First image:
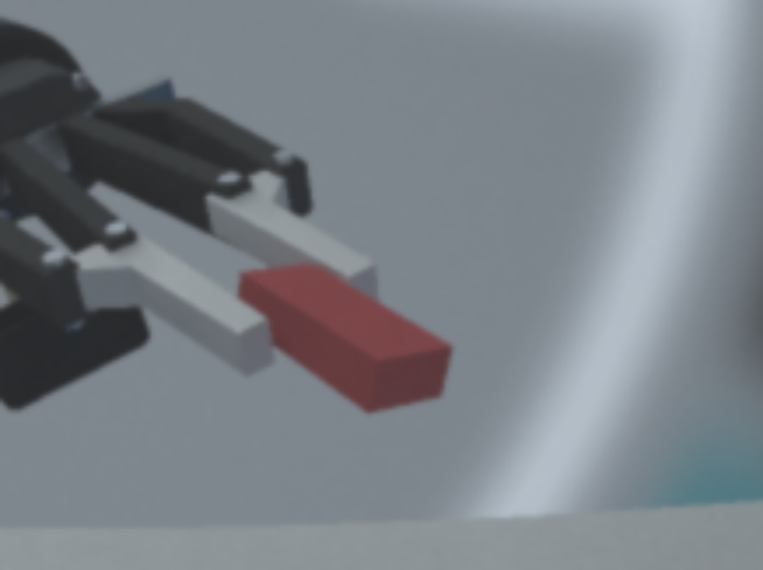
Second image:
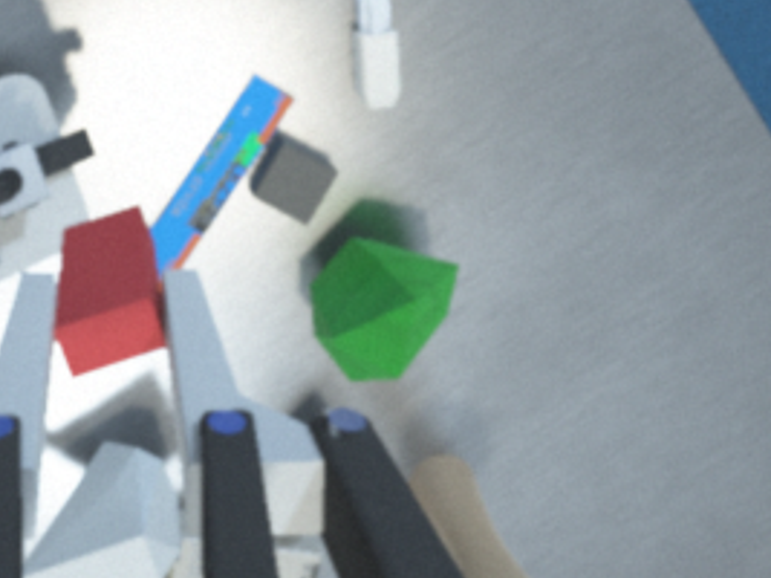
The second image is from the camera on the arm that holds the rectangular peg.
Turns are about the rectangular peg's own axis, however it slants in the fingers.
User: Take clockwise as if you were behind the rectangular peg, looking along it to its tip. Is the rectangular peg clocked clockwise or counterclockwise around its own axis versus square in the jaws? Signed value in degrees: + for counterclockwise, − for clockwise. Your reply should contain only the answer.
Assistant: 18.8

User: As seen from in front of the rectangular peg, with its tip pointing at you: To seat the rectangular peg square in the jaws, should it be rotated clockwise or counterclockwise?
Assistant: counterclockwise

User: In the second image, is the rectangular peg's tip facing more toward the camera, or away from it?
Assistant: away
